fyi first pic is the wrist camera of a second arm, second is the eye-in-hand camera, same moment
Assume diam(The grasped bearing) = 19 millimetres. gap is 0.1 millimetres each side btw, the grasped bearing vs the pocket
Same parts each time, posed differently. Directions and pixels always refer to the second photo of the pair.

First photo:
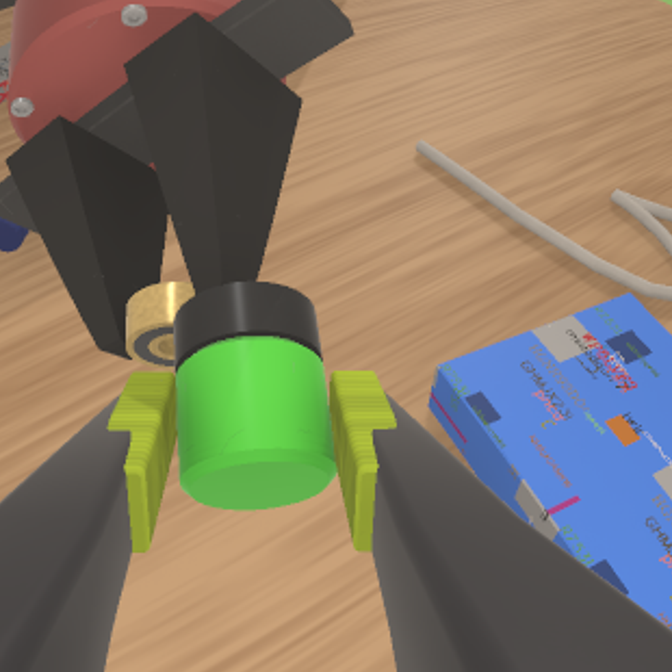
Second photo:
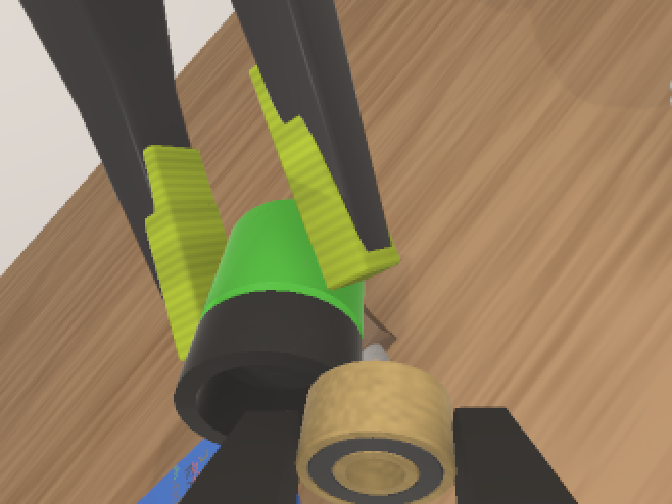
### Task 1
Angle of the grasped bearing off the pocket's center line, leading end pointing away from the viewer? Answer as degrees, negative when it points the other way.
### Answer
1
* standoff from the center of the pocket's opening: 1 mm

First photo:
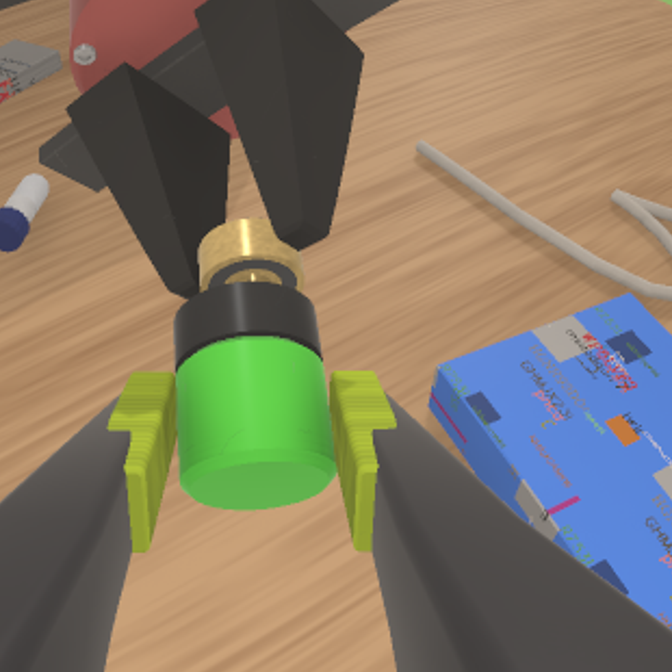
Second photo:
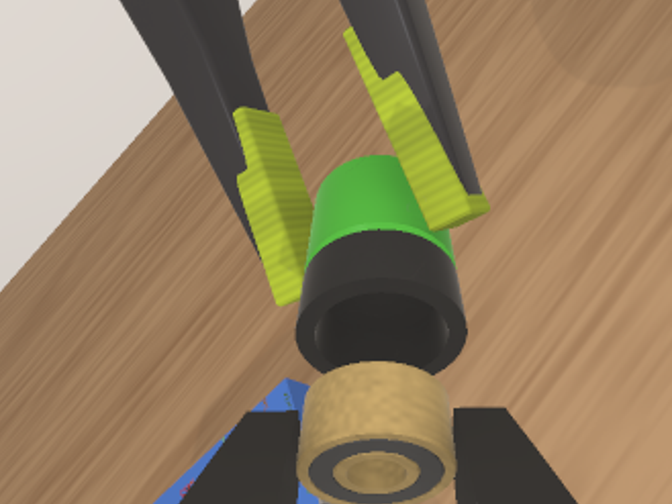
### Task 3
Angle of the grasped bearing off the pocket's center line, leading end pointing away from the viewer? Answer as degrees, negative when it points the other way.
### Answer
0
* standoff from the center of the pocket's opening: 9 mm

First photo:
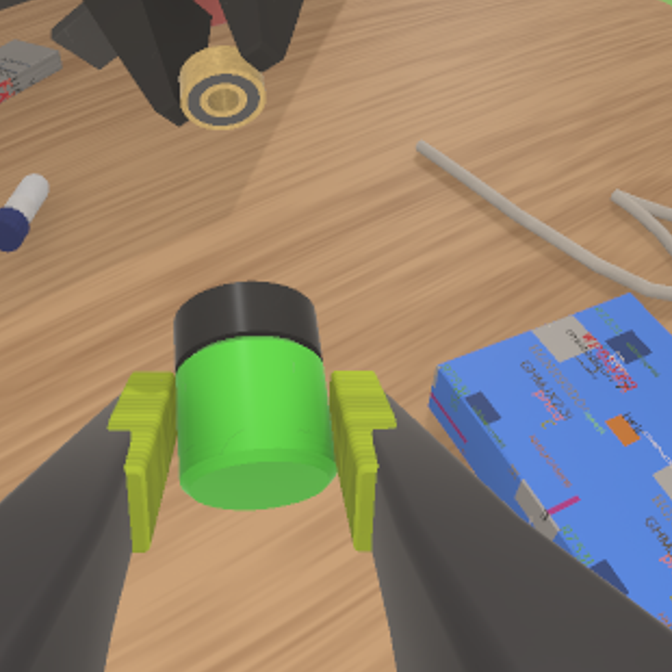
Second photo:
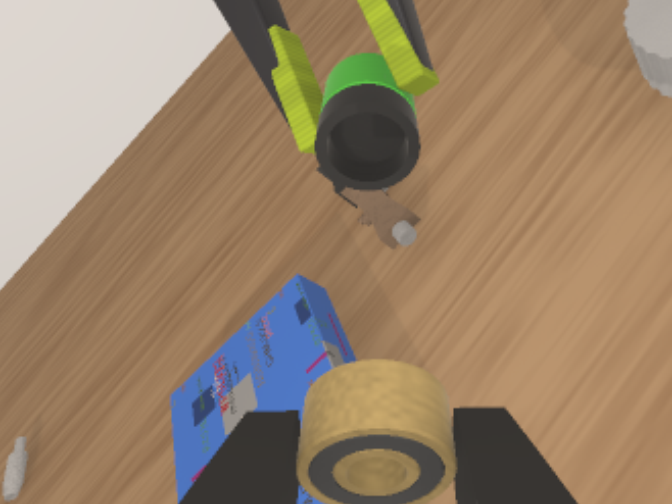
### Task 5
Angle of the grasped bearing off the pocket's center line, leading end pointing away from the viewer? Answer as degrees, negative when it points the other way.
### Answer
2
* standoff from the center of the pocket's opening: 60 mm

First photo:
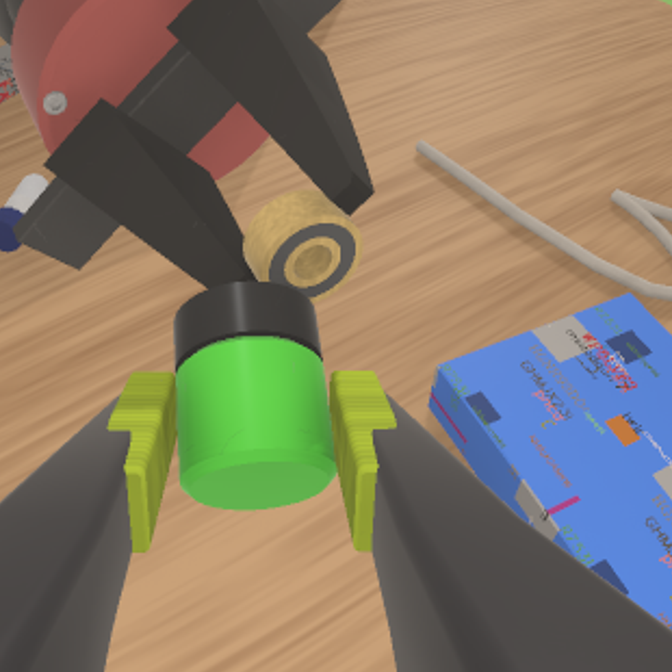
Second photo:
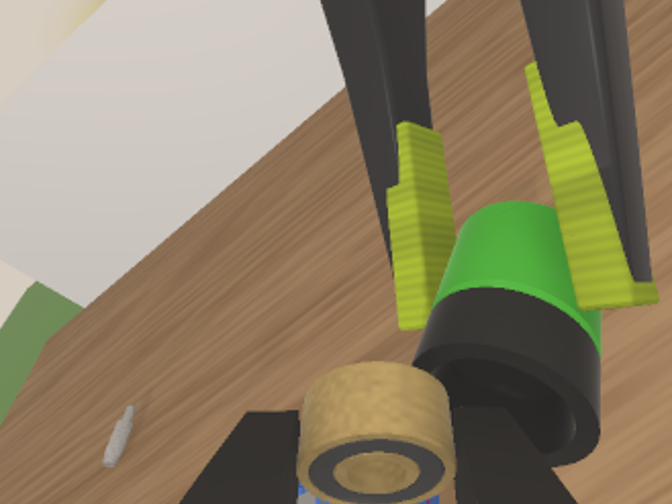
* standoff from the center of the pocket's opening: 5 mm

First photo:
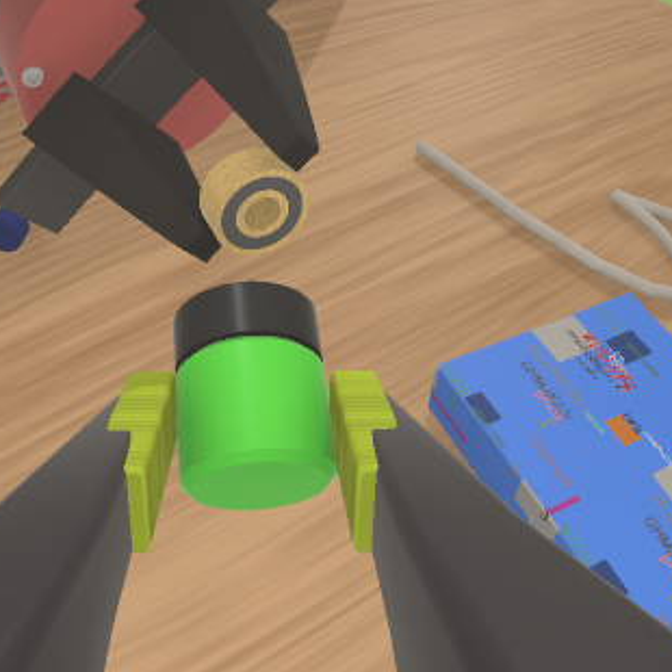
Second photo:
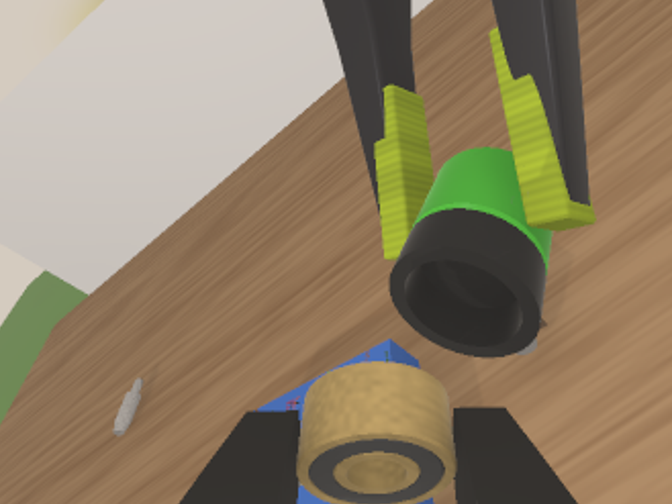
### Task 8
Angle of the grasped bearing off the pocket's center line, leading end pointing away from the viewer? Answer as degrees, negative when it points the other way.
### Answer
4
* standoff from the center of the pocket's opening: 20 mm
